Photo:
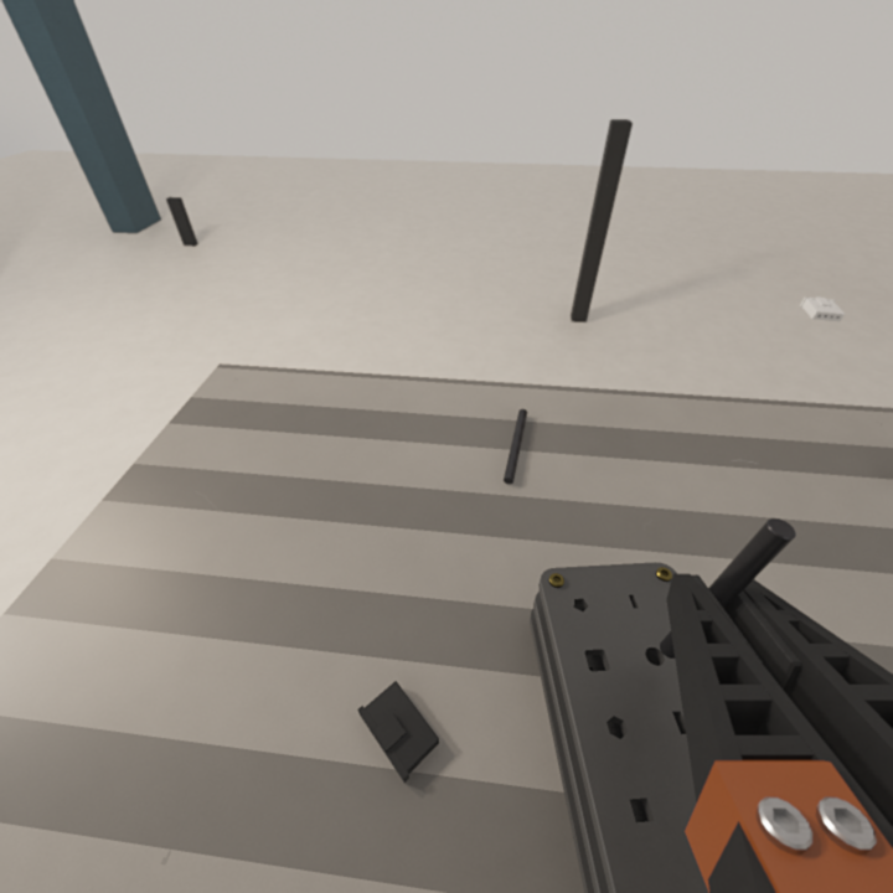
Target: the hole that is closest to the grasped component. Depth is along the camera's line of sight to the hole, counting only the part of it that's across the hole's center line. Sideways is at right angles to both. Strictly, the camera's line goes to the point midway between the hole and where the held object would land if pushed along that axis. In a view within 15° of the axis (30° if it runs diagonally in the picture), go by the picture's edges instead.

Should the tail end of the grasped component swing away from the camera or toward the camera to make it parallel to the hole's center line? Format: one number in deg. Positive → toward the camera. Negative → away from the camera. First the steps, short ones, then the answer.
Tip at (668, 649)
50 mm back along its center line: (766, 544)
If it were straight, that would be at (751, 546)
The difference has a component of 9.3 px away from the camera
At about 3.4 px/mm, that's 9.3 / 3.4 = 2.7 mm
Its tail end leans asin(2.7 / 50) = 3° that way, so its tip points toward the camera
Final answer: 3
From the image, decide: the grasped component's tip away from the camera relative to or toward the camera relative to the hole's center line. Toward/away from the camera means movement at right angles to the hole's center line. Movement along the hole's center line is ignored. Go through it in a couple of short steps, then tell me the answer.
Tip at (668, 649), hole at (654, 656)
Gap along the axis ≈ 10.3 mm
Pushed straight in, it lands at (657, 664)
Its miss has a component of 4.7 px toward the camera
Scale that way ≈ 2.89 px/mm
Offset = 4.7 / 2.89 = 1.6 mm
Final answer: toward
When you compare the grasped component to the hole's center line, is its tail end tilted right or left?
right
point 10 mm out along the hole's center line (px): (665, 641)
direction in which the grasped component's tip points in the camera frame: [-0.07, 0.73, 0.68]
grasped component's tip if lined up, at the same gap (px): (666, 641)
